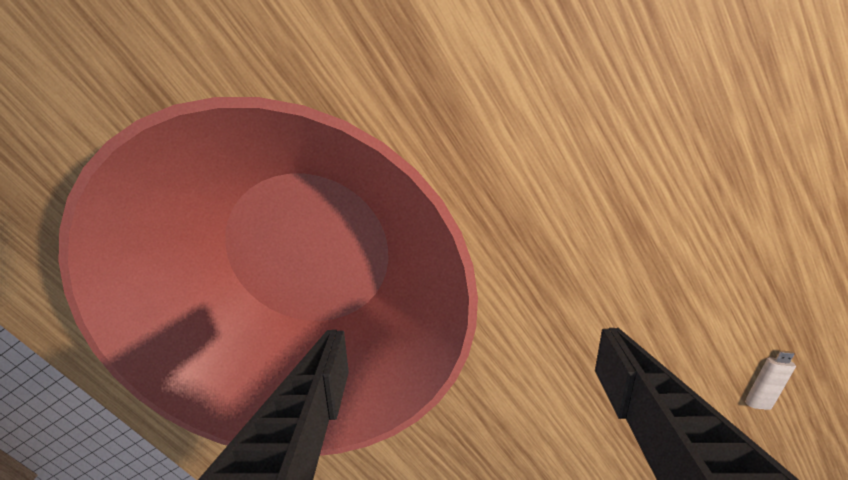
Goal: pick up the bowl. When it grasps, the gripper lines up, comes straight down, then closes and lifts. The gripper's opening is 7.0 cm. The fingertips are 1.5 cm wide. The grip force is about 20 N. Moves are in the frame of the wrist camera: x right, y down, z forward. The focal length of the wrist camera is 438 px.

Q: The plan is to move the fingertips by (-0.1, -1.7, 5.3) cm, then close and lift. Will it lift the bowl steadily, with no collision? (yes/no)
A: no

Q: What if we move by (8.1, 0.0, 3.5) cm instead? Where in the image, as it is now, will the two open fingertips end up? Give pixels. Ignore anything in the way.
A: (588, 326) and (785, 325)

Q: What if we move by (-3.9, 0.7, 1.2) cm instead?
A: (228, 364) and (455, 363)
